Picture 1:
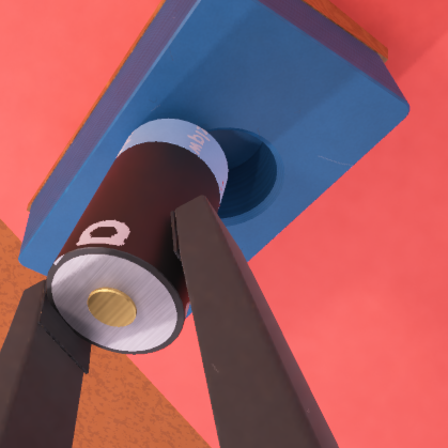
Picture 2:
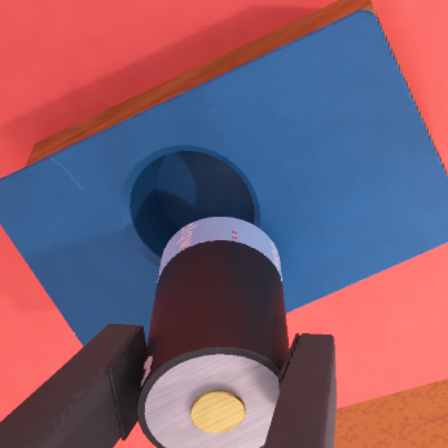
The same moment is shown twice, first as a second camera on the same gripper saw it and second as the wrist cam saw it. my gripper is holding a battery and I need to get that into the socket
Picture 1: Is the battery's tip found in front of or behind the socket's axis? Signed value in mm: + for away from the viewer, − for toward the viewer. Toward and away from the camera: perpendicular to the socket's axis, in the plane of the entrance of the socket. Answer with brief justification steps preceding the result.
Picture 1: tip at (173, 167), socket at (221, 180)
Picture 2: tip at (221, 267), socket at (190, 213)
Let g be the gap along the axis, d the offset away from picture 1's camera, and s the offset to the right in picture 1
s ≈ -14.1 mm
In picture 1 it looks -6.0 mm out along the axis: 0.61 g + 0.79 d + 0.05 s = -6.0
In picture 2 it looks 6.0 mm out along the axis: 0.36 g - 0.88 d + 0.31 s = 6.0
Solving: g = 4.3 mm, d = -10.0 mm
Final answer: -10.0

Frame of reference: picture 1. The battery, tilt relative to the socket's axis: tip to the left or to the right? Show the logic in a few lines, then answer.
Tip at (173, 167)
50 mm back along its center line: (126, 274)
If it were straight, that would be at (178, 290)
The difference has a component of 49.2 px to the left
At about 4.14 px/mm, that's 49.2 / 4.14 = 11.9 mm
Its rear end leans asin(11.9 / 50) = 14° that way, so its tip points to the right
Final answer: Right

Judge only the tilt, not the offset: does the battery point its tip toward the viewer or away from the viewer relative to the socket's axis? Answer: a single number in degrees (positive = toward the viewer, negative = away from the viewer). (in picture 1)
-6
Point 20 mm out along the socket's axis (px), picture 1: (226, 222)
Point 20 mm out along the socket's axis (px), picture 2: (171, 233)
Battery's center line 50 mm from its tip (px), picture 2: (218, 377)
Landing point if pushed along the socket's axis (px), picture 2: (224, 262)
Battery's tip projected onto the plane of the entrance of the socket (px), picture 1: (173, 159)
